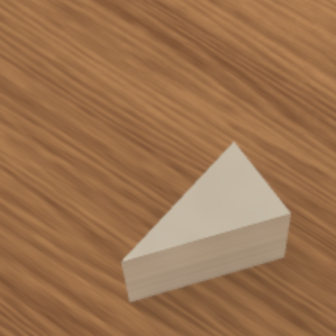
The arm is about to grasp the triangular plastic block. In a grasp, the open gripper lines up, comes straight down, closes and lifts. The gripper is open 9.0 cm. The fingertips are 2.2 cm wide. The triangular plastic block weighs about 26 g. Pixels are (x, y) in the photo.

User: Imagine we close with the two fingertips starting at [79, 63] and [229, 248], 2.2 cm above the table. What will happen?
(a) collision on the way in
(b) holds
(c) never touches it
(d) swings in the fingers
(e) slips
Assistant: a
